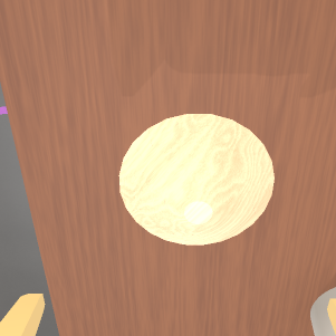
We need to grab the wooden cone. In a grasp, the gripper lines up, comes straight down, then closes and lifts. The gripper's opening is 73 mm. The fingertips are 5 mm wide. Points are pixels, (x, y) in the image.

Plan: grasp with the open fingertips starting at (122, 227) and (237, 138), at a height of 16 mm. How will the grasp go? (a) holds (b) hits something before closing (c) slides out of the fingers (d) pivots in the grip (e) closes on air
c
